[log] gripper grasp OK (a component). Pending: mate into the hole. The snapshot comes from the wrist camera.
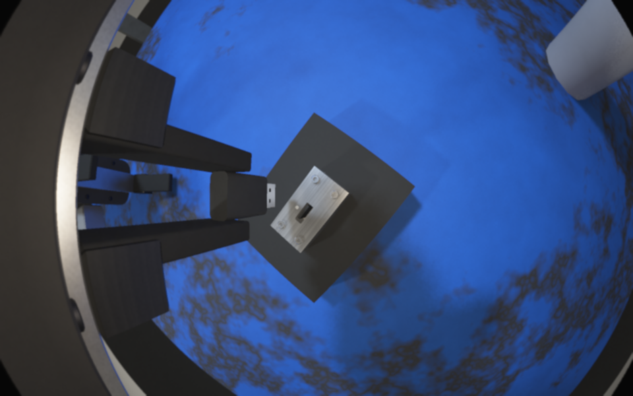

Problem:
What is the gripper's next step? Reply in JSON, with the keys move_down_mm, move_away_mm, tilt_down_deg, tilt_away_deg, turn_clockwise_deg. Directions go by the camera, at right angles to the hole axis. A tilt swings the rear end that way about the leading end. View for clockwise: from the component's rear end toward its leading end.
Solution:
{"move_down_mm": 10.6, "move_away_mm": -11.8, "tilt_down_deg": -1, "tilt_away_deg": -1, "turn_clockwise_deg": 37}
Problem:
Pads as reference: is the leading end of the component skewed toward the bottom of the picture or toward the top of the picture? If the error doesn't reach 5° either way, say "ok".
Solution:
ok
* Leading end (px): [271, 195]
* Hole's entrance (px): [303, 213]
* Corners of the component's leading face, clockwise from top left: [267, 183], [275, 183], [275, 206], [267, 206]
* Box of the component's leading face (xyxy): [267, 183, 275, 206]
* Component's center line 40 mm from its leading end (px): [220, 196]
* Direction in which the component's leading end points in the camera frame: [0.29, -0.02, 0.96]
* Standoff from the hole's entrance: 16.7 mm
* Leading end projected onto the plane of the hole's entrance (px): [284, 195]
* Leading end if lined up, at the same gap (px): [293, 215]
